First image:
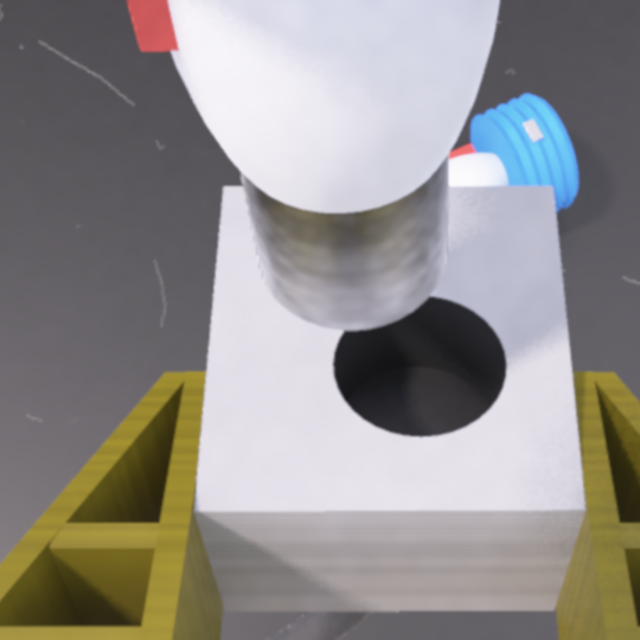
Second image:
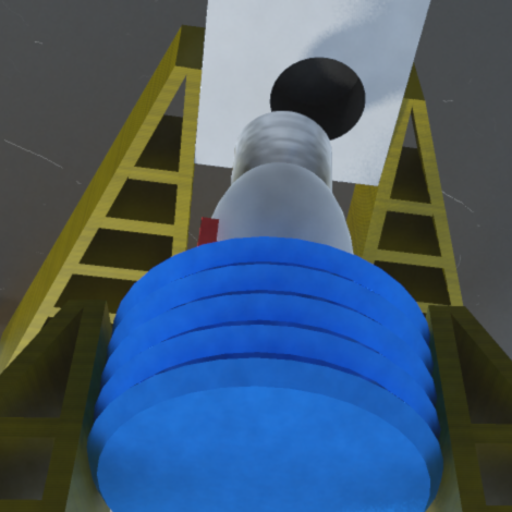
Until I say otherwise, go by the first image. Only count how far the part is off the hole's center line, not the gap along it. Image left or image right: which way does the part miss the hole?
Image left
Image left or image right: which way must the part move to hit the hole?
Image right
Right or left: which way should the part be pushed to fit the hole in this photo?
It should be pushed to the right.
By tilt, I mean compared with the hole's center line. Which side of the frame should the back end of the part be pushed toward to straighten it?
Right
